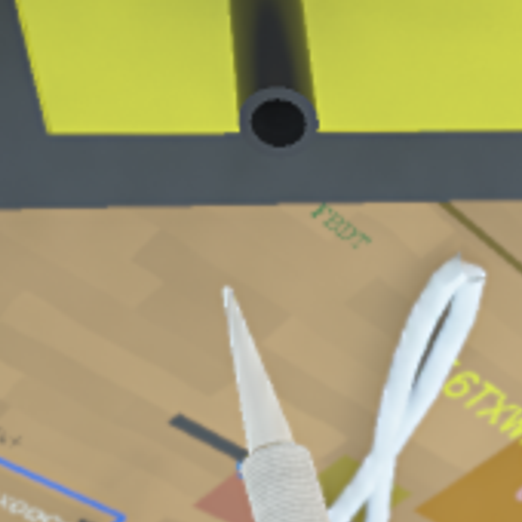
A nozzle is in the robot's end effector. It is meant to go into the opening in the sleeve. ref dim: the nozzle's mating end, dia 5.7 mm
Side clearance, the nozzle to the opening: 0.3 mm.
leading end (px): (226, 290)
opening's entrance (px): (278, 123)
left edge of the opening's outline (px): (250, 123)
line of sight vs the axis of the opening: 35.9°

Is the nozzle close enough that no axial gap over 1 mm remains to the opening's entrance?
no
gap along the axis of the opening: 10.9 mm
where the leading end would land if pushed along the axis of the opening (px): (222, 228)

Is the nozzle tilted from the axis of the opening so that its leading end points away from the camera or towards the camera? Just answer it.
towards

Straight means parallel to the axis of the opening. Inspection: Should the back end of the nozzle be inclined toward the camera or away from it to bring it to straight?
The back end should be inclined 14.3° toward the camera.

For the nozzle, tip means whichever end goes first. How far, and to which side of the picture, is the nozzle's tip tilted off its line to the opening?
10.0° to the left

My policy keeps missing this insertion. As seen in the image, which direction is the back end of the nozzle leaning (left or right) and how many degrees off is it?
Right, 10.0 degrees

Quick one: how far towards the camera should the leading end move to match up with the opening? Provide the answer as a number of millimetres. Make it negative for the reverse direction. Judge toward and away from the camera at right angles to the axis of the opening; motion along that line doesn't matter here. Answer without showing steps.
15.0
